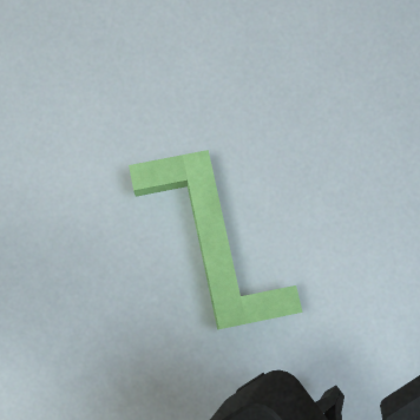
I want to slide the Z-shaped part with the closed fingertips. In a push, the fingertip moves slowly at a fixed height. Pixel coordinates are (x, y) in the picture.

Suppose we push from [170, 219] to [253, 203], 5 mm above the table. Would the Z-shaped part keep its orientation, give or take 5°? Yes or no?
No
